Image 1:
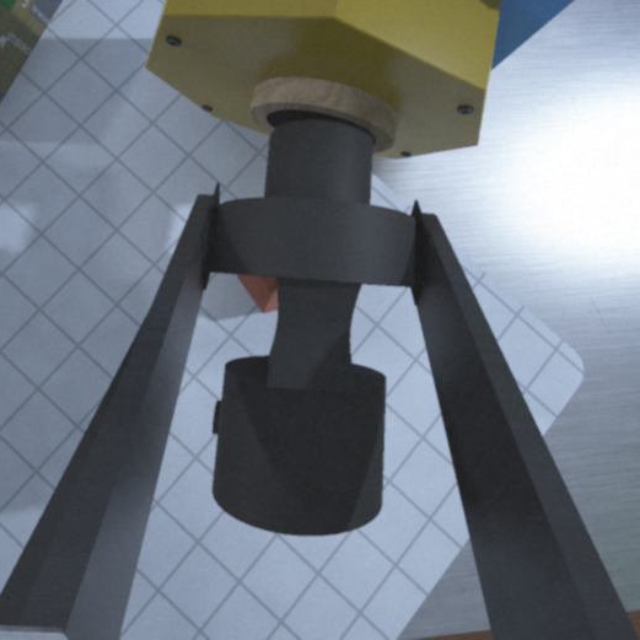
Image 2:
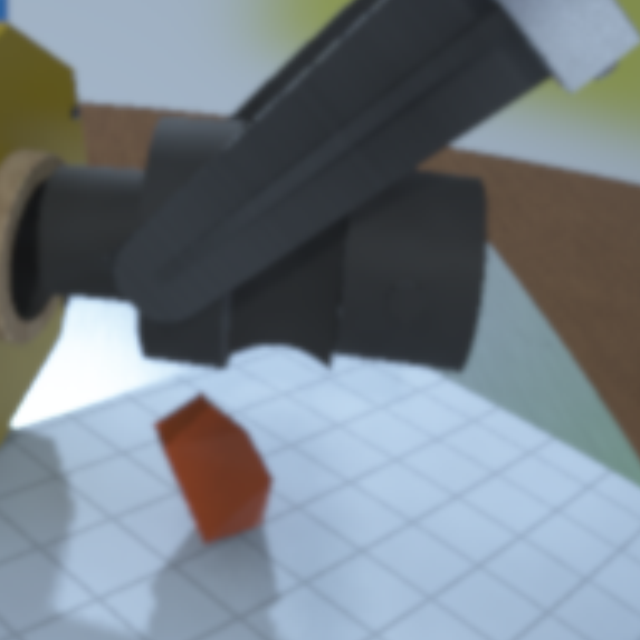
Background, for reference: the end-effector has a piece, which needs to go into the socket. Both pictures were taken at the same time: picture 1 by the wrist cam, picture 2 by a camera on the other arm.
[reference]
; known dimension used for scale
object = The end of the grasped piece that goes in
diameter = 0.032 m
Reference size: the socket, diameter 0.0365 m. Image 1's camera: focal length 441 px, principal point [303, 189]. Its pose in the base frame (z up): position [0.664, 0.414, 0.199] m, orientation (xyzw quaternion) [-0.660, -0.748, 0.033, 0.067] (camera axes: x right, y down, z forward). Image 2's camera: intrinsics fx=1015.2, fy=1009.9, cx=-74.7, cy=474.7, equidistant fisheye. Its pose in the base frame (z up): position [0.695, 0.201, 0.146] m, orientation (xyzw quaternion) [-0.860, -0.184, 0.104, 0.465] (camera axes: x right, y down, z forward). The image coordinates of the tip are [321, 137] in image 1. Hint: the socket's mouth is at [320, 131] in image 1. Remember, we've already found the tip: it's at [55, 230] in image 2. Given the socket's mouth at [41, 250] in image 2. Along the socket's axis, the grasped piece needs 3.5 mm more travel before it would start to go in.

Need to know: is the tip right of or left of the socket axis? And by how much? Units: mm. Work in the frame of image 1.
right, 1 mm
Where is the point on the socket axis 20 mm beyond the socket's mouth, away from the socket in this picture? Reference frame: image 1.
[307, 190]
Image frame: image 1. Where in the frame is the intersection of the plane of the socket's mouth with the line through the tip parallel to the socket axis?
[323, 126]
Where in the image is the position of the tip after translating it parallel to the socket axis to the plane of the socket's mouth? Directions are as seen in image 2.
[42, 227]
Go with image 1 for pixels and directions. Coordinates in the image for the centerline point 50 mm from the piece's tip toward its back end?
[309, 302]
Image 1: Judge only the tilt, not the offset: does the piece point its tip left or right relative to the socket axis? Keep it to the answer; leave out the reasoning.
left
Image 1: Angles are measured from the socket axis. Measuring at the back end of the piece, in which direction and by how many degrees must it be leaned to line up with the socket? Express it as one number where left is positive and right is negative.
+8.3°
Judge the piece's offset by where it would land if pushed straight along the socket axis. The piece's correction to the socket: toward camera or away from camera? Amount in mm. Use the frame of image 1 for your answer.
Away from camera, 6 mm.
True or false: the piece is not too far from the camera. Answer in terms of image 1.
True
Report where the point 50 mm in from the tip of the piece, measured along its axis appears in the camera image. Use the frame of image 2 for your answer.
[265, 249]
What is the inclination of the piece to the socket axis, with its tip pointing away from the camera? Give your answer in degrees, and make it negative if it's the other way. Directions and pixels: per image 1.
3.5
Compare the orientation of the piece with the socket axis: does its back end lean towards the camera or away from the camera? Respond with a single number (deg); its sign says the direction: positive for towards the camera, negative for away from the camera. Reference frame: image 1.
3.5
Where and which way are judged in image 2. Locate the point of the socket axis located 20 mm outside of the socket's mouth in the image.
[118, 265]
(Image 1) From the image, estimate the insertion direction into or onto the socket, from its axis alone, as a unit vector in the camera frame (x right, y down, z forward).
[0.22, -0.96, 0.15]
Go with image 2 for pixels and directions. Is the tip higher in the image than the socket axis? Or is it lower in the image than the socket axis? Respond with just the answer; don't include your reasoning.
higher
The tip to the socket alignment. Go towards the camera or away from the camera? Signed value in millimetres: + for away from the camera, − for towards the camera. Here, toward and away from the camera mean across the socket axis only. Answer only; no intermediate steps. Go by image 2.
2
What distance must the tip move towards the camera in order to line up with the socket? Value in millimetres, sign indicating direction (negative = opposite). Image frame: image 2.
-2
